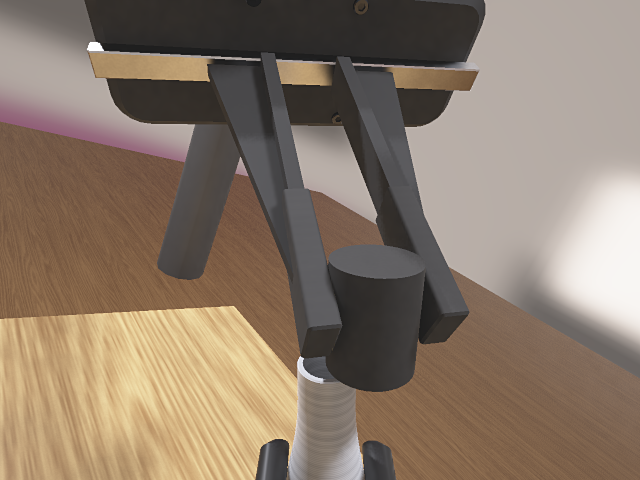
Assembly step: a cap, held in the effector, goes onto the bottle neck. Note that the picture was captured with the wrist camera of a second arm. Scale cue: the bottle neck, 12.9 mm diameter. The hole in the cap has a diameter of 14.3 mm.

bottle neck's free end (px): (327, 362)
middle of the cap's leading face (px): (369, 363)
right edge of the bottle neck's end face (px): (357, 364)
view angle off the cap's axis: 56°
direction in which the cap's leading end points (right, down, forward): [-0.02, 0.95, 0.30]
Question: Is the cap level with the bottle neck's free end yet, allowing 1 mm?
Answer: yes
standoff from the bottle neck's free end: 0.5 mm
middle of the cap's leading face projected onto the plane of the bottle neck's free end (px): (369, 365)
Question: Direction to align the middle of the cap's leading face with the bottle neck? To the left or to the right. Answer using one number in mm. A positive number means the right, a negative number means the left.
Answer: -9.0
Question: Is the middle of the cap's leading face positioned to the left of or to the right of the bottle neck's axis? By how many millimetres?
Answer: 9.0 mm right
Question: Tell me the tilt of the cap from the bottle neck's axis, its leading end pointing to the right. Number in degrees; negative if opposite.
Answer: -1
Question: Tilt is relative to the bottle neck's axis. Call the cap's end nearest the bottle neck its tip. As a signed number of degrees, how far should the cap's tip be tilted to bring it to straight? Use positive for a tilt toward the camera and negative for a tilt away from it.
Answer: -2°
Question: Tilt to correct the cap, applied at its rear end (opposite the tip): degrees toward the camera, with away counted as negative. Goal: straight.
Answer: 2°
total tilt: 2°
